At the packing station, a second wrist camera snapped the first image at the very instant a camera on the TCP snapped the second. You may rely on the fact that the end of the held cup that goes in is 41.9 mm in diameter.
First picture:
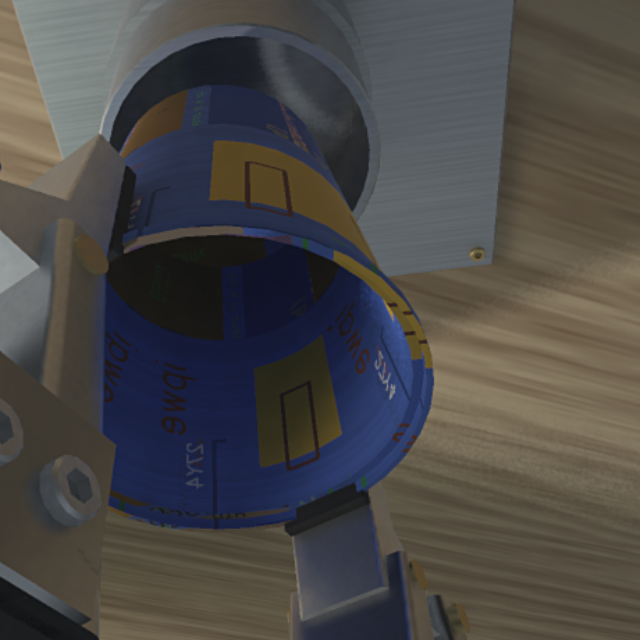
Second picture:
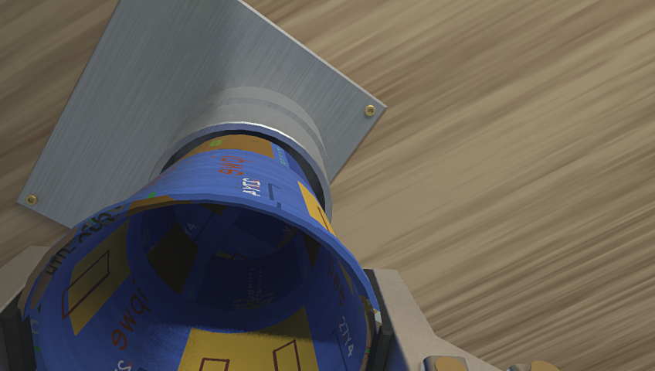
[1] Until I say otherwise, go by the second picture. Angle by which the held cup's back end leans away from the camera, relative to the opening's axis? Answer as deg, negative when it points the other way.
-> 0
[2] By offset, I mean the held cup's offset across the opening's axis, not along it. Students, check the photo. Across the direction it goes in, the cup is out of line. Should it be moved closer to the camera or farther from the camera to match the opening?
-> Farther
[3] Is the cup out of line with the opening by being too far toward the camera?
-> Yes
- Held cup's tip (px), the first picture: (220, 184)
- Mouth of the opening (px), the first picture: (238, 167)
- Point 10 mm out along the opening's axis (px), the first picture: (239, 192)
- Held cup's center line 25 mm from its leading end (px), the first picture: (220, 253)
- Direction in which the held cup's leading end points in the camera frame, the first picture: [-0.01, -0.64, 0.77]
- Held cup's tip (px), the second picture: (241, 201)
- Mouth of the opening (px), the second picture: (240, 212)
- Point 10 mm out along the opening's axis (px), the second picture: (237, 227)
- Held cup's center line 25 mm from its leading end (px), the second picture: (232, 242)
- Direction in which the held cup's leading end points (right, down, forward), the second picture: [-0.10, -0.38, 0.92]
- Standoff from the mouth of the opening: 2.0 mm
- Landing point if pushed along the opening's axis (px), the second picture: (241, 198)
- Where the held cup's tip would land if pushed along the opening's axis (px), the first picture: (220, 179)
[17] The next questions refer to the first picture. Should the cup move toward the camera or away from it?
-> toward
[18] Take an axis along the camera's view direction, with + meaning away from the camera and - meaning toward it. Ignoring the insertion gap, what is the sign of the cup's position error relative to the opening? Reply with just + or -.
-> +
